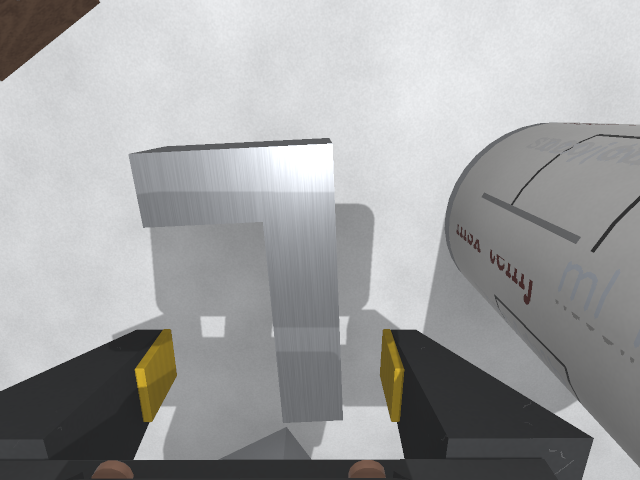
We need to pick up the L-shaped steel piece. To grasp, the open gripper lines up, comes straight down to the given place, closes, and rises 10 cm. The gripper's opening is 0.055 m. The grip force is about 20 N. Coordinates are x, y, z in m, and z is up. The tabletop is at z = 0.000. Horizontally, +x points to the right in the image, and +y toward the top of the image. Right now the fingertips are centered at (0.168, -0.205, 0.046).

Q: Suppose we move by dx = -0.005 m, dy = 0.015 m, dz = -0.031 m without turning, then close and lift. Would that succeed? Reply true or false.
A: true

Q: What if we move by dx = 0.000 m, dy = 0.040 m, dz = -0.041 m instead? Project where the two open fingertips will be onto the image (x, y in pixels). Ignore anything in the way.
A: (203, 178) and (367, 179)

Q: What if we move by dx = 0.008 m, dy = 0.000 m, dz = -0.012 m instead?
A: (217, 327) and (402, 327)

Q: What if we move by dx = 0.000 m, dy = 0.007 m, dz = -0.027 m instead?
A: (202, 284) and (369, 285)

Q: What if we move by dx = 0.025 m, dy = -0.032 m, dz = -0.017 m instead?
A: (279, 402) and (442, 402)

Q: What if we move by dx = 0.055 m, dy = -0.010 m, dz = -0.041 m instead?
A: (361, 309) and (506, 309)
